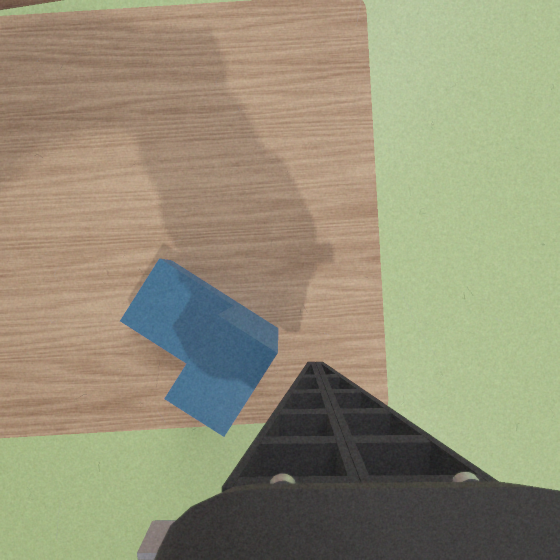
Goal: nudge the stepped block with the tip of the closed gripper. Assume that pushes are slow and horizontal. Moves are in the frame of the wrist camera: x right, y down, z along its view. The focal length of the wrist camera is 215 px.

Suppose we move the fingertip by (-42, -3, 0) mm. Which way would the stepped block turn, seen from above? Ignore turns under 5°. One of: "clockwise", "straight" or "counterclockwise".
clockwise

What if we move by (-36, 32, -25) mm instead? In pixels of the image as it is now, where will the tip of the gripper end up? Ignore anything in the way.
(233, 484)

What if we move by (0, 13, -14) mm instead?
(320, 416)

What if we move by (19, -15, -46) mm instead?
(406, 389)

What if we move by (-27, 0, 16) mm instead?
(264, 361)

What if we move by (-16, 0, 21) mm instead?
(282, 357)
